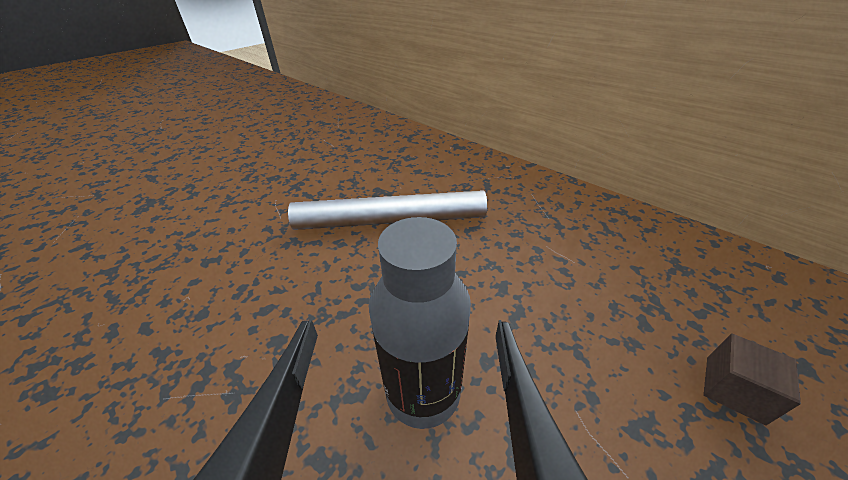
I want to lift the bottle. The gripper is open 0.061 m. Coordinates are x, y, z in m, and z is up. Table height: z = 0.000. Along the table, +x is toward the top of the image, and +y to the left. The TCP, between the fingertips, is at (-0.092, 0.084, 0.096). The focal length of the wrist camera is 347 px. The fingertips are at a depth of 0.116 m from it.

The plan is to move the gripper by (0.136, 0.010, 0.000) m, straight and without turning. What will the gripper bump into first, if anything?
The bottle
